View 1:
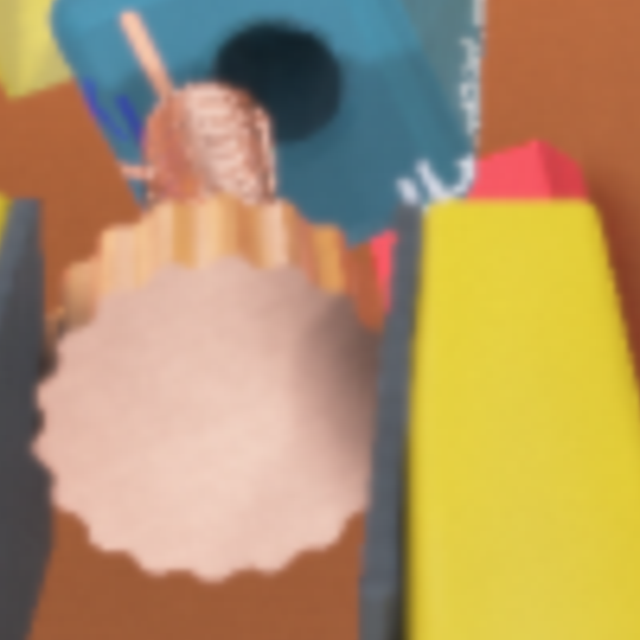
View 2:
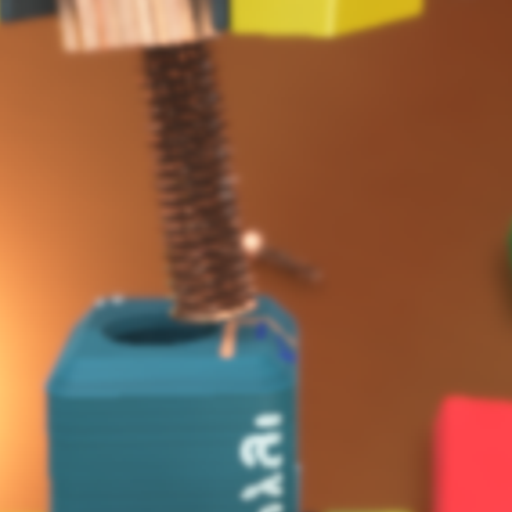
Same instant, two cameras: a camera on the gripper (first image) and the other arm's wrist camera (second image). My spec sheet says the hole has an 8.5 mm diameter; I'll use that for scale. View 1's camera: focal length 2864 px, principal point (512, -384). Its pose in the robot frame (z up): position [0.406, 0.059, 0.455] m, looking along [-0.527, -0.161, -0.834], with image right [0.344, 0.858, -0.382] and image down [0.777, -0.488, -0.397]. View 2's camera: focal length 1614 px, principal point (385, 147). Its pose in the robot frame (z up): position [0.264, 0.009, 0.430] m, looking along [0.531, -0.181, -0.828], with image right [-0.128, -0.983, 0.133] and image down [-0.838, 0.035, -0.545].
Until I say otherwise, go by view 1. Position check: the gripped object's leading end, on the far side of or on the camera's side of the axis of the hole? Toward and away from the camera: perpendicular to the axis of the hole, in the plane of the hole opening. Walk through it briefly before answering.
View 1: tip at (206, 137), hole at (274, 91)
View 2: tip at (214, 311), hole at (160, 328)
Let g be the gap along the axis, d the offset away from view 1's camera, and s the offset to the right in view 1
s ≈ -3.5 mm
In view 1 it looks 3.5 mm out along the axis: 0.46 g + 0.89 d + 0.02 s = 3.5
In view 2 it looks 1.3 mm out along the axis: 0.96 g + 0.21 d + 0.18 s = 1.3
Solving: g = 1.3 mm, d = 3.4 mm
Final answer: far side
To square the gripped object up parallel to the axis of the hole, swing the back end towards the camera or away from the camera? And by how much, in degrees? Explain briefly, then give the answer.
If it were straight, the gripped object would be seen about 28° from end-on
It's seen about 27° from end-on
Its back end leans 28 - 27 = 1° towards the camera, so its tip points away from the camera
Final answer: away, 1 degree
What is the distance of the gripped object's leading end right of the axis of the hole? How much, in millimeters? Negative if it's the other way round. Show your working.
Tip at (206, 137), hole at (274, 91)
Gap along the axis ≈ 1.3 mm
Pushed straight in, it lands at (208, 127)
Its miss has a component of 56.9 px left
Scale that way ≈ 16.03 px/mm
Offset = 56.9 / 16.03 = 3.5 mm
Final answer: -3.5
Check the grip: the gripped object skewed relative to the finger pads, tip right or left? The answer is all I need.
left
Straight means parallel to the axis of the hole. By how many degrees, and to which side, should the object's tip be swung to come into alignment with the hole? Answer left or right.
8 degrees, right
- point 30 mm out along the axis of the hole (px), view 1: (224, 354)
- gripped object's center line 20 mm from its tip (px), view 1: (215, 304)
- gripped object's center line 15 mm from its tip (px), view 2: (190, 146)
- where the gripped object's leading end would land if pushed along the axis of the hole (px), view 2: (214, 326)
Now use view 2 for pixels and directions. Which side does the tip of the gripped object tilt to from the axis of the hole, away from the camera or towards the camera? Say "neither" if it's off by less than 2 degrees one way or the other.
towards
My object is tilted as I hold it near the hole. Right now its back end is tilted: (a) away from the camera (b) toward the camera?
a
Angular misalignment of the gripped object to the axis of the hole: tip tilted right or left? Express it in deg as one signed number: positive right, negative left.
7
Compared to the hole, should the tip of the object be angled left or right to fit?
Left.
